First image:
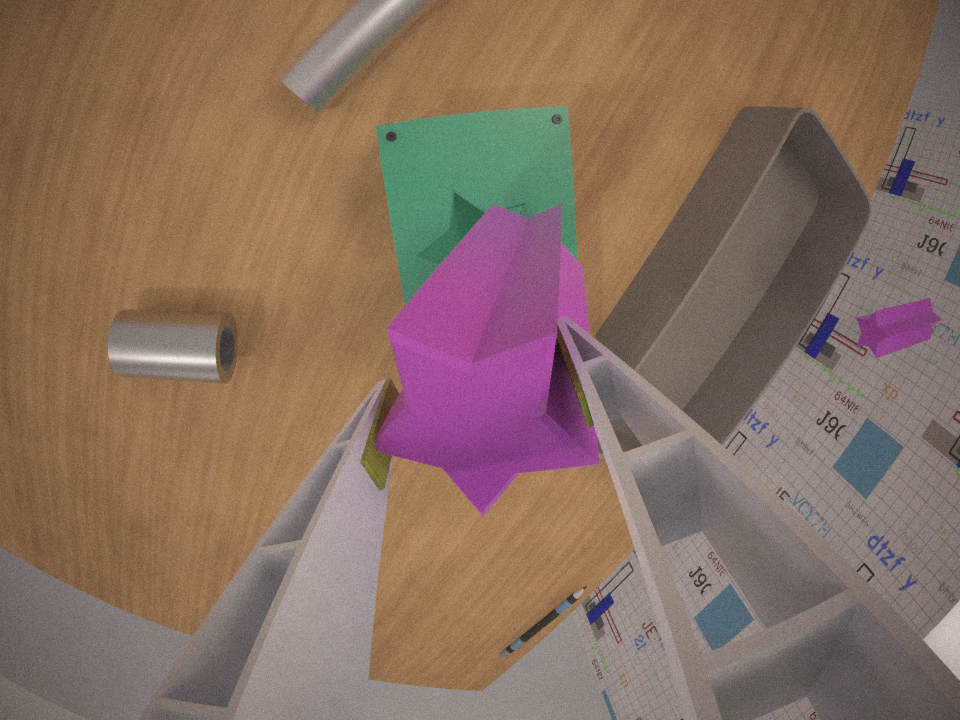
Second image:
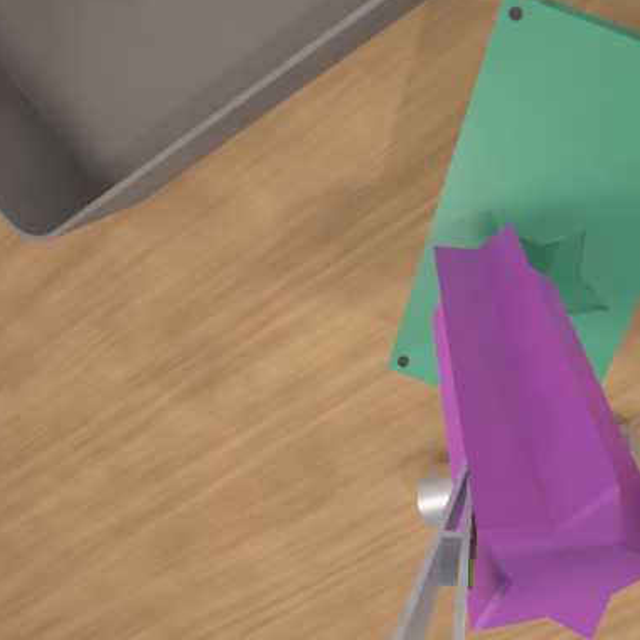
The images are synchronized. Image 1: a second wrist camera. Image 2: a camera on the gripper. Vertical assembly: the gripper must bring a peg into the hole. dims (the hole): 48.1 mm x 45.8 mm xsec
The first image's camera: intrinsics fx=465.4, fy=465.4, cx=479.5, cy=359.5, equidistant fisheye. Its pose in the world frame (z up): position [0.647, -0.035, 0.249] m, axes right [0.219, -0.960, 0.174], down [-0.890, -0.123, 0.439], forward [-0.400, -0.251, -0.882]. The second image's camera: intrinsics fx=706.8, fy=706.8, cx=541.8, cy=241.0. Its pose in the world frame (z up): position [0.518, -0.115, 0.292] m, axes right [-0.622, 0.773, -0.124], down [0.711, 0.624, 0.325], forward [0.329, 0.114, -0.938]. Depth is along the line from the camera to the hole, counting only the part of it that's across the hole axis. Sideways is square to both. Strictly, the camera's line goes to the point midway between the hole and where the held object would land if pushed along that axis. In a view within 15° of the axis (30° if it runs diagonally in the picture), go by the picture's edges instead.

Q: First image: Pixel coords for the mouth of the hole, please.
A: [480, 245]
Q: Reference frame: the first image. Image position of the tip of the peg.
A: [528, 247]
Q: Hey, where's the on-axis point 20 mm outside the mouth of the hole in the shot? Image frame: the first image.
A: [489, 256]
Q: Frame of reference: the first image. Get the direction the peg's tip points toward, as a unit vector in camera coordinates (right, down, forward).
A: [0.17, -0.47, 0.86]
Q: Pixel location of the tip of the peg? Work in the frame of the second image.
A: [486, 278]
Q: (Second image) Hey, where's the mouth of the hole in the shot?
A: [539, 283]
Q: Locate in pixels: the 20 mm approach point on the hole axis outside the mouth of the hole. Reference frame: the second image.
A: [531, 306]
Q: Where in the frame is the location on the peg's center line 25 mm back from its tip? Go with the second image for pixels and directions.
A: [497, 316]
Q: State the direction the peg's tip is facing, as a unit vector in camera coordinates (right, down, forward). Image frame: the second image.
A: [-0.20, -0.42, 0.88]
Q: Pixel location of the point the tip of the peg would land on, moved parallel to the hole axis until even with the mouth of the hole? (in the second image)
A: [493, 265]
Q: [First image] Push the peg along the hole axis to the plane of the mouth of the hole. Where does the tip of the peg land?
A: [520, 241]
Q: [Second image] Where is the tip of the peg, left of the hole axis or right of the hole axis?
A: left
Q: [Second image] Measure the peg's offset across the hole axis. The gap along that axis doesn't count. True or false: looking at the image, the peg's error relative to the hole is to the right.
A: False
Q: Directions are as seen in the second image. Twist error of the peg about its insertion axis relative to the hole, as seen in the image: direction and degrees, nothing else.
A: counterclockwise 15.0°
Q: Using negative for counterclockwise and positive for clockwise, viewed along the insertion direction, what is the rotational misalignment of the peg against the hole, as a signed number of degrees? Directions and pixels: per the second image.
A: -15.0°
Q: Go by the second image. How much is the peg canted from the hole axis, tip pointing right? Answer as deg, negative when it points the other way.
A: -19.9
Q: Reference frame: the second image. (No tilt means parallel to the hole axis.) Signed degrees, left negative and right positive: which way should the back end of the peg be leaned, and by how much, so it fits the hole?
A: -19.9°
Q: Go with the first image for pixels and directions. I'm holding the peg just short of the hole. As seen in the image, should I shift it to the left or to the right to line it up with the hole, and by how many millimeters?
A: To the left, 18 mm
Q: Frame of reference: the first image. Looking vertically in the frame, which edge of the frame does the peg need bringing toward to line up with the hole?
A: The bottom edge
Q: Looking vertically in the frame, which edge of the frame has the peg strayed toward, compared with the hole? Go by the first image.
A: The top edge
